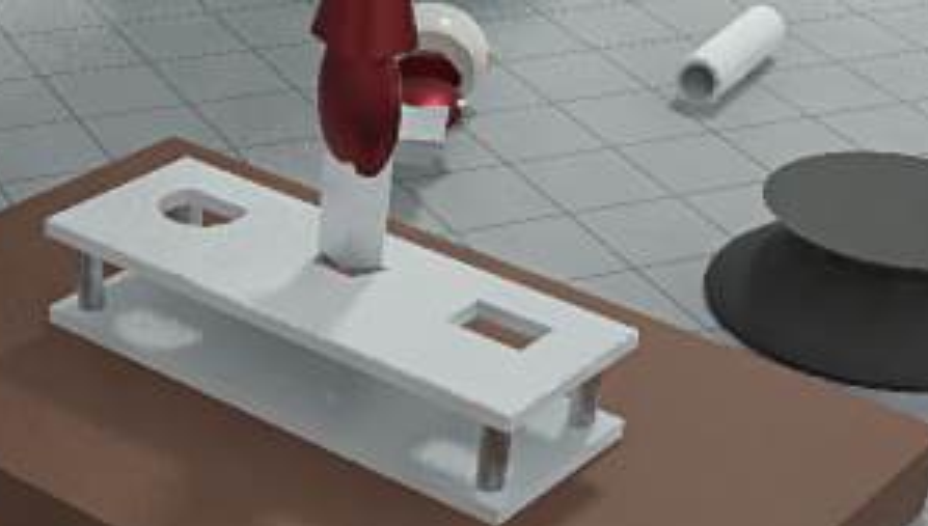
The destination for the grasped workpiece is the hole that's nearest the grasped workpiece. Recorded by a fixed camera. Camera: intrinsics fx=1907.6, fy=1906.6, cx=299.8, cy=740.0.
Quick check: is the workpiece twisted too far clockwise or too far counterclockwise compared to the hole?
clockwise

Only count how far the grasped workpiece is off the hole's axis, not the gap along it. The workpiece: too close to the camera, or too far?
Too far

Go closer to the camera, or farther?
Closer.

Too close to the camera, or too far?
Too far.

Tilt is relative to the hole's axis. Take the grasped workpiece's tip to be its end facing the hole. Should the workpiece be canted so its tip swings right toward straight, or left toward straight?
Right

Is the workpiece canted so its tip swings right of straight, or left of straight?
Left

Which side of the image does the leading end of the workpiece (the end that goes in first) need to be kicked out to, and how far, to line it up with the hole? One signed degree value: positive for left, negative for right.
-2°
